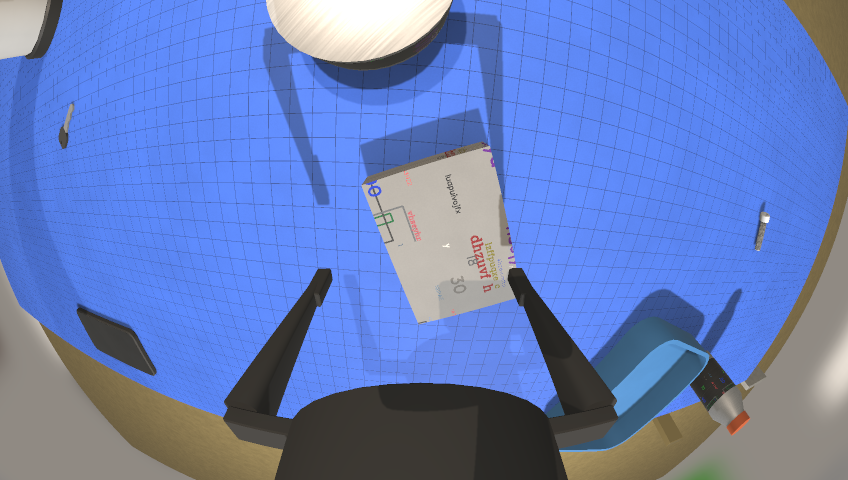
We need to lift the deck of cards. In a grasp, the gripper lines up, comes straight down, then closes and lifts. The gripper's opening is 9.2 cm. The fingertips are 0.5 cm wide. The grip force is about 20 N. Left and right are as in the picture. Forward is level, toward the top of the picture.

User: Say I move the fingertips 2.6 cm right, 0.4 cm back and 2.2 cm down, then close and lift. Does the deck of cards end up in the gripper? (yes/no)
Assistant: yes

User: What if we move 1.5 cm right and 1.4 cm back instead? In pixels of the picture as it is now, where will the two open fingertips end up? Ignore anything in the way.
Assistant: (363, 297) and (530, 295)

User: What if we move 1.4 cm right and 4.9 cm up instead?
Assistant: (336, 340) and (566, 334)

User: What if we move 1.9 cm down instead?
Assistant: (340, 257) and (499, 257)

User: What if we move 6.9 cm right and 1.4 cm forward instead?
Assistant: (467, 249) and (621, 248)

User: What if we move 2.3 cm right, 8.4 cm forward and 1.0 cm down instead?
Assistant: (369, 103) and (561, 112)

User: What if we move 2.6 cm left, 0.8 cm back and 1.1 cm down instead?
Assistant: (297, 275) and (456, 277)

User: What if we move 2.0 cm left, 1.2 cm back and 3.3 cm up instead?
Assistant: (280, 331) and (477, 336)
